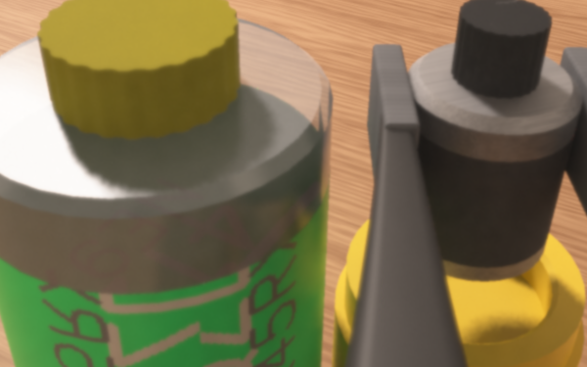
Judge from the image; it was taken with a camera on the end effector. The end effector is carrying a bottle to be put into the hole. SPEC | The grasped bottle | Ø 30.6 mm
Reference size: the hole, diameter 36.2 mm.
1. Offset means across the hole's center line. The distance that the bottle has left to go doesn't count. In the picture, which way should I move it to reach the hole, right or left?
right
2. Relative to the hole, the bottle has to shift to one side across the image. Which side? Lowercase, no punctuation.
right
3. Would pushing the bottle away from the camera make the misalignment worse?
Yes
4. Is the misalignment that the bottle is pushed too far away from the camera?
Yes
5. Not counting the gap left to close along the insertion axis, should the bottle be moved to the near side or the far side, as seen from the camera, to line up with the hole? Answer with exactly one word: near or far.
near
